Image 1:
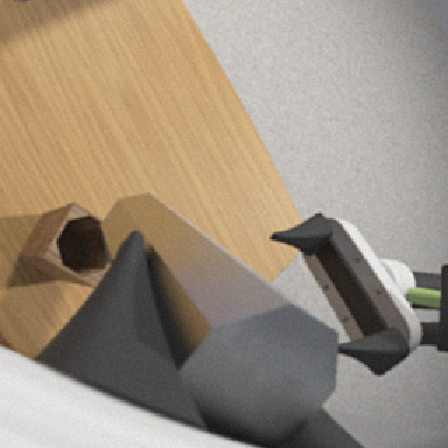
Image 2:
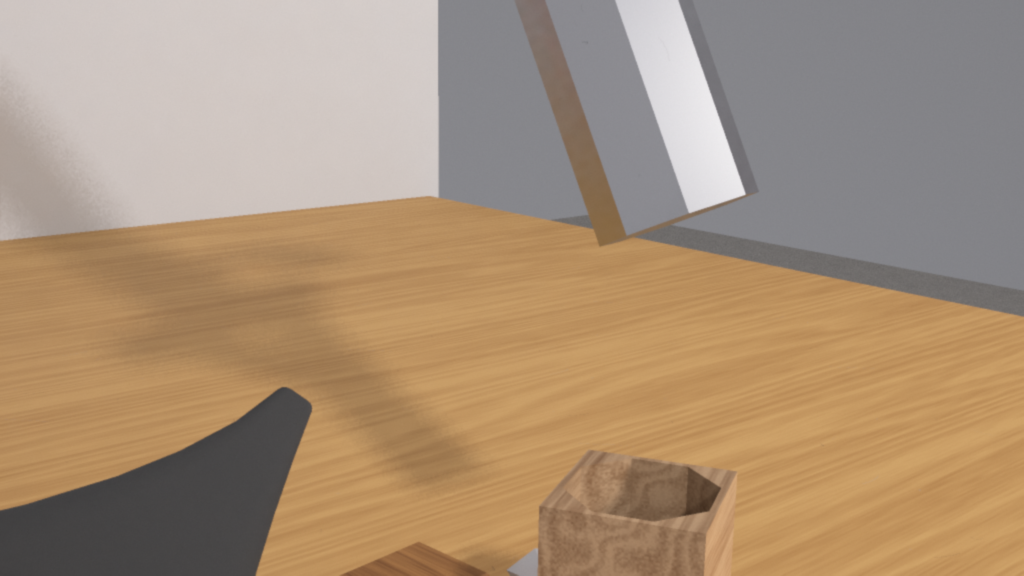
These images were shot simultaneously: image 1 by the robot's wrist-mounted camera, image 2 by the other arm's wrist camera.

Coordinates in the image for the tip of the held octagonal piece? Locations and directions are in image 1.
(140, 231)

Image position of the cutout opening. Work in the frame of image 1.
(86, 245)

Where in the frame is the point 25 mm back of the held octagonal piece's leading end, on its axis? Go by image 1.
(151, 247)

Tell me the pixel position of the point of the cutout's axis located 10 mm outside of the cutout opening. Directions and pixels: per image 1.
(92, 245)

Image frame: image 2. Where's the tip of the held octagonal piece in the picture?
(679, 219)

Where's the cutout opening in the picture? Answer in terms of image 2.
(642, 487)

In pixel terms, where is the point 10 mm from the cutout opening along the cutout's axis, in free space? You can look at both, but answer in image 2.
(644, 447)

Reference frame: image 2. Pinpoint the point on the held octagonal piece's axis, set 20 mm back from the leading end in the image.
(648, 132)

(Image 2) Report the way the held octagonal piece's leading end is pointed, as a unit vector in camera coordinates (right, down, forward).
[0.33, 0.95, -0.01]

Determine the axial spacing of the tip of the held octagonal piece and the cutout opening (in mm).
63.2 mm

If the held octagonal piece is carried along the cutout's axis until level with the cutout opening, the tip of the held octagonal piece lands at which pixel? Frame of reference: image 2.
(665, 491)

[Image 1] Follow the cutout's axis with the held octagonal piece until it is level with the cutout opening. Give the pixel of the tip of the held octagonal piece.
(90, 237)

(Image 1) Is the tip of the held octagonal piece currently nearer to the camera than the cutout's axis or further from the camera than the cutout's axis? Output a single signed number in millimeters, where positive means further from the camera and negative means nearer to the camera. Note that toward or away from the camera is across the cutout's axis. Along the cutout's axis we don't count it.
3.2

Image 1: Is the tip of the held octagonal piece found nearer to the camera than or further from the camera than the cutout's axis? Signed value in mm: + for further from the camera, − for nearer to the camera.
3.2

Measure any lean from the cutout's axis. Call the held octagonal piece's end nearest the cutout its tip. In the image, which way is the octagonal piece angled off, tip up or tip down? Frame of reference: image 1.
Tip up

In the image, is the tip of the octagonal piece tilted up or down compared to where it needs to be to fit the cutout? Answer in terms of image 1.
up

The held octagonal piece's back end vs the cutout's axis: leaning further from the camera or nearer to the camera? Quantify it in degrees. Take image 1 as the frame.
Nearer, 18.6°

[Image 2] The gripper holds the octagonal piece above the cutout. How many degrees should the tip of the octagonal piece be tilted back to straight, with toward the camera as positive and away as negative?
-11.4°

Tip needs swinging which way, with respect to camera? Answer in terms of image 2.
Away from the camera.

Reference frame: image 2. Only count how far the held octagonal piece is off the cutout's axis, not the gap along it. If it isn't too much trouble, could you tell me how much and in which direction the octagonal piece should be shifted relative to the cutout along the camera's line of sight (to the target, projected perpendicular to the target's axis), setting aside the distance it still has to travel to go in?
1.2 mm away from the camera

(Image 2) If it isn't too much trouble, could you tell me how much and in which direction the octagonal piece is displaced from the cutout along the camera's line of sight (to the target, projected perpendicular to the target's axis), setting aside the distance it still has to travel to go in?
1.2 mm toward the camera
